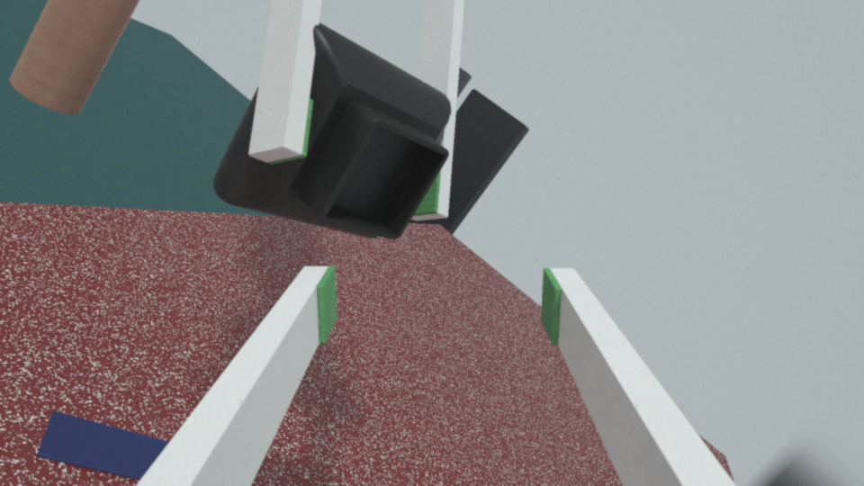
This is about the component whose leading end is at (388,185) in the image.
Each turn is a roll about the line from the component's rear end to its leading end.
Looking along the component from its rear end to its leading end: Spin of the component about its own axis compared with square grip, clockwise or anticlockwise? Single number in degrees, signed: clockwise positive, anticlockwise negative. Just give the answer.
4

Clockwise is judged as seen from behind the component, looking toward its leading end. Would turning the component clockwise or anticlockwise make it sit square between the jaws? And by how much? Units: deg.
Anticlockwise, 4°

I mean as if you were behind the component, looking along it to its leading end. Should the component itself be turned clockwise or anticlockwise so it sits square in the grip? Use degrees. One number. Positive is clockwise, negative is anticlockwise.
-4
